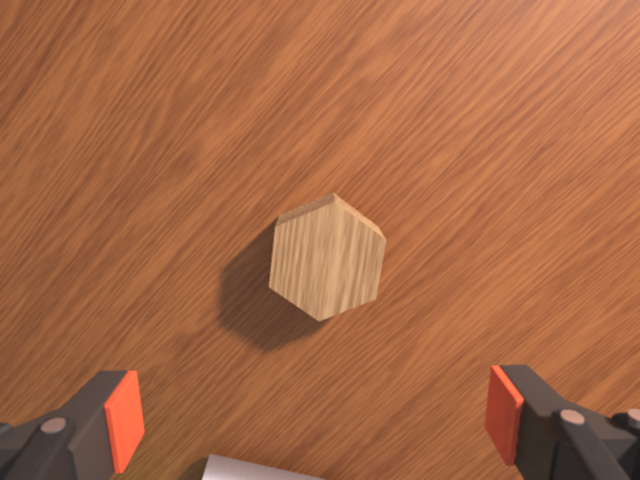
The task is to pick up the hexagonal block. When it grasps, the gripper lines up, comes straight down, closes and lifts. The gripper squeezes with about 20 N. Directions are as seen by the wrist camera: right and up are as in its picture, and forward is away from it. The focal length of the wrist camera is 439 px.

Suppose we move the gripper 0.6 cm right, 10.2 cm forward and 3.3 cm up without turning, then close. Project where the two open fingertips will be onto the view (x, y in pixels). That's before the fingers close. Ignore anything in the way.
[234, 263] and [424, 261]

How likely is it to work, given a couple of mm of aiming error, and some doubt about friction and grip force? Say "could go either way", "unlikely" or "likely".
likely

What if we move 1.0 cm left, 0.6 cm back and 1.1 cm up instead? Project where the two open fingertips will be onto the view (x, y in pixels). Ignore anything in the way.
[94, 370] and [457, 364]

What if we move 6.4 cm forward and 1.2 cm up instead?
[202, 317] and [430, 314]
